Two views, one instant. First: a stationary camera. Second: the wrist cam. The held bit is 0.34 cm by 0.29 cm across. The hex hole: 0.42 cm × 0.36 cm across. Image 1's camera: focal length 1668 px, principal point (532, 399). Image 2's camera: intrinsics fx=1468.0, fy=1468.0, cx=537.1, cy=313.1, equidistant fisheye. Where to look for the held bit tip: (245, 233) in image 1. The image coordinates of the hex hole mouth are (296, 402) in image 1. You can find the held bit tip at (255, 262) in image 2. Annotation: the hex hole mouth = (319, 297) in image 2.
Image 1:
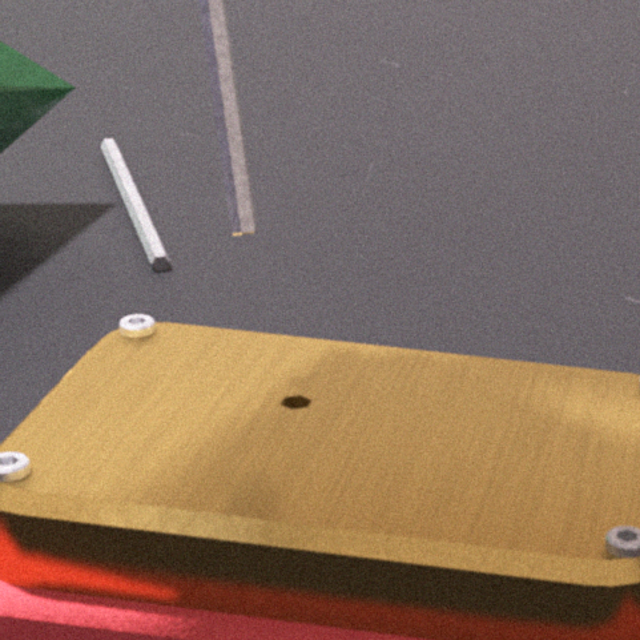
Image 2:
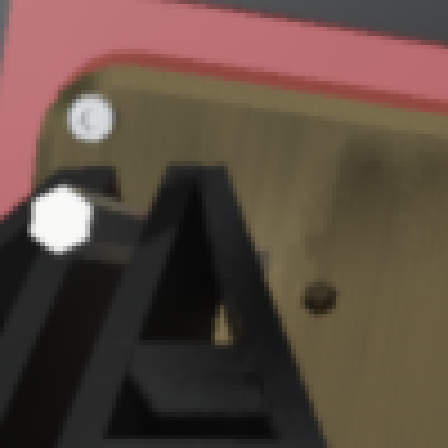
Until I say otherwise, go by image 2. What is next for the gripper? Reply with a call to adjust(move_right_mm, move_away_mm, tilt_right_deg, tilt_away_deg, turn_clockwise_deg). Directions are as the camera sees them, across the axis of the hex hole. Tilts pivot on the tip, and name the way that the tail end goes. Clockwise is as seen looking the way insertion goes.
adjust(5.7, 10.7, 6, 20, 6)
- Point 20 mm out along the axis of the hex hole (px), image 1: (293, 253)
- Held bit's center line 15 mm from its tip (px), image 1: (227, 113)
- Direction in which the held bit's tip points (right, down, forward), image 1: [0.12, 0.98, 0.13]
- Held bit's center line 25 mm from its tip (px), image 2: (209, 252)
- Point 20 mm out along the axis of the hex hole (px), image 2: (334, 365)
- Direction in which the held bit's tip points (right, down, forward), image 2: [-0.05, 0.00, 1.00]
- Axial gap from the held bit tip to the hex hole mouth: 18.5 mm
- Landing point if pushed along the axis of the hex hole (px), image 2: (251, 210)
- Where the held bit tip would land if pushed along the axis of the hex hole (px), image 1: (248, 367)

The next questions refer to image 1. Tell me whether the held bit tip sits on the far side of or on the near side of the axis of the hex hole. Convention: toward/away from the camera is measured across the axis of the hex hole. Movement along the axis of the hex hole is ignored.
Far side

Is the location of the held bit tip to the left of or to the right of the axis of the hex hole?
Left

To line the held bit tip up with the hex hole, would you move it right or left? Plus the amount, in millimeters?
5.9 mm right

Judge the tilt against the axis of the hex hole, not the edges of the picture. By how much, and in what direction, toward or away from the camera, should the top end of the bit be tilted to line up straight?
20° toward the camera
